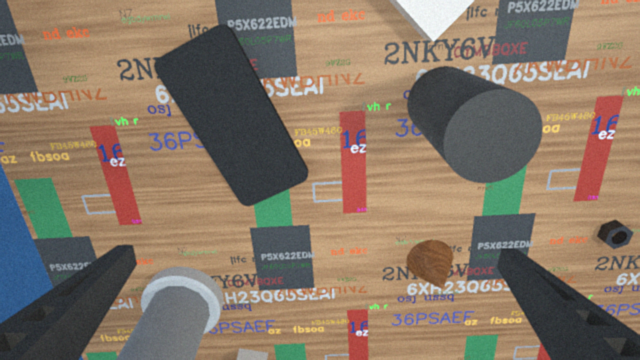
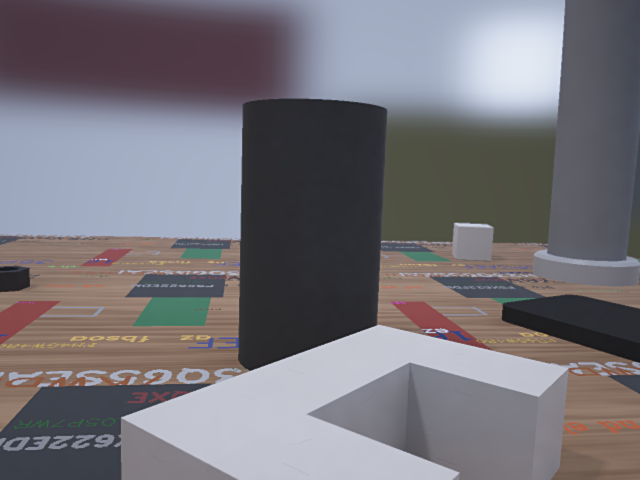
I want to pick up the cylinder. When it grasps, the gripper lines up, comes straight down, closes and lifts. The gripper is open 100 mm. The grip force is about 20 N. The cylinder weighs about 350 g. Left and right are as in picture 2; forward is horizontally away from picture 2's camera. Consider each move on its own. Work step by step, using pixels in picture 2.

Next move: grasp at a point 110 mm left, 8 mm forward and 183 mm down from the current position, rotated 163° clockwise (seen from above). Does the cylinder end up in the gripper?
Open fingertips: (218, 166) and (420, 174)
Their height above the table: 88 mm
Way in: clear.
The fingers overlap it by 28 mm from their tips.
Width at the pads: 64 mm
Once gripped, the pads press on it head-on.
Weight: about 350 g
Center of mass: (310, 236), 1 mm horizontally from the middle of where it's gripped
The pads can hold that.
Answer: Yes

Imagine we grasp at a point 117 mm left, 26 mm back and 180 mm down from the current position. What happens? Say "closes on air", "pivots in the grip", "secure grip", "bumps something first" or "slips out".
Open fingertips: (184, 155) and (434, 165)
Their height above the table: 92 mm
Way in: clear.
The fingers overlap it by 24 mm from their tips.
They meet a corner or a slope.
That's too steep for friction to hold.
Answer: slips out

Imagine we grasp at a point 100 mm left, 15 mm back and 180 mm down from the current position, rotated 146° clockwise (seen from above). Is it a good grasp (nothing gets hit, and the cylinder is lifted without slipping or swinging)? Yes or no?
Open fingertips: (249, 158) and (429, 168)
Their height above the table: 91 mm
Way in: clear.
The fingers overlap it by 25 mm from their tips.
They meet a corner or a slope.
That's too steep for friction to hold.
Answer: No

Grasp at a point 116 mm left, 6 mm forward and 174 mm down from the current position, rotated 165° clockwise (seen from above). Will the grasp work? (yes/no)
Open fingertips: (204, 144) and (412, 155)
Their height above the table: 97 mm
Way in: clear.
The fingers overlap it by 18 mm from their tips.
Width at the pads: 64 mm
Once gripped, the pads press on it head-on.
Weight: about 350 g
Center of mass: (310, 236), 0 mm horizontally from the middle of where it's gripped
The pads can hold that.
Answer: yes

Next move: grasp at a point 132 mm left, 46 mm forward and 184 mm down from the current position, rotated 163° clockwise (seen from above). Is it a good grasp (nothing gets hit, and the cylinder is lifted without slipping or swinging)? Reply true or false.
Open fingertips: (188, 166) and (369, 173)
Their height above the table: 88 mm
Way in: clear.
Between the pads: nothing. They close 8 mm to the side of it.
Answer: false
